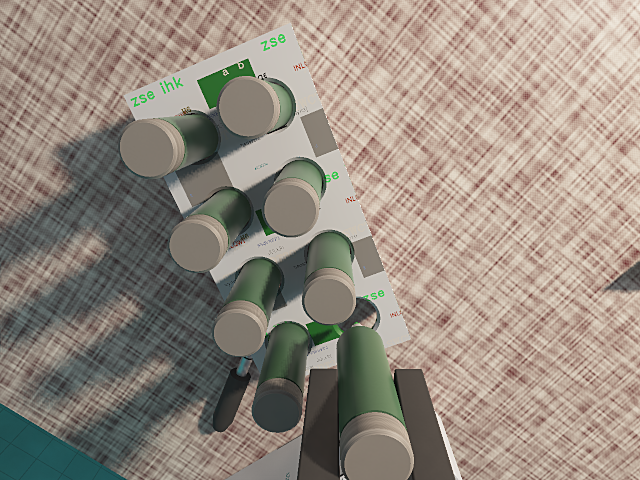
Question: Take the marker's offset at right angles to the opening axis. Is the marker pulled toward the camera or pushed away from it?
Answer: pulled

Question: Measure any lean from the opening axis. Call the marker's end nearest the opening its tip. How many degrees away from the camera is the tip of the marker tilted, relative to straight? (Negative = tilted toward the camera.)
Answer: 5°

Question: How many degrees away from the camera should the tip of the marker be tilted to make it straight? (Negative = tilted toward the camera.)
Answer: -5°

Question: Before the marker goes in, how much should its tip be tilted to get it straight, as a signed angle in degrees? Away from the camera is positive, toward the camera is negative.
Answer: -5°
